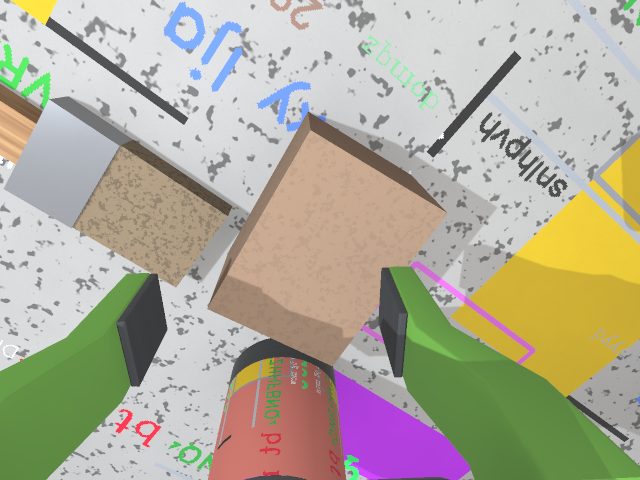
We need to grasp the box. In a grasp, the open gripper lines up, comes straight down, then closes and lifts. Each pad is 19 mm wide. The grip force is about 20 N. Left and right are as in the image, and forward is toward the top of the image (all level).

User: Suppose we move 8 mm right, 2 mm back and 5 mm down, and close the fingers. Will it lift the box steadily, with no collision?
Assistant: No.

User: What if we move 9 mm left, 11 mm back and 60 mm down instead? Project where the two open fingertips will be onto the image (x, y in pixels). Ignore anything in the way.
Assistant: (186, 251) and (333, 248)

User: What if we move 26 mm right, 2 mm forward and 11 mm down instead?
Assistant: (255, 277) and (453, 272)
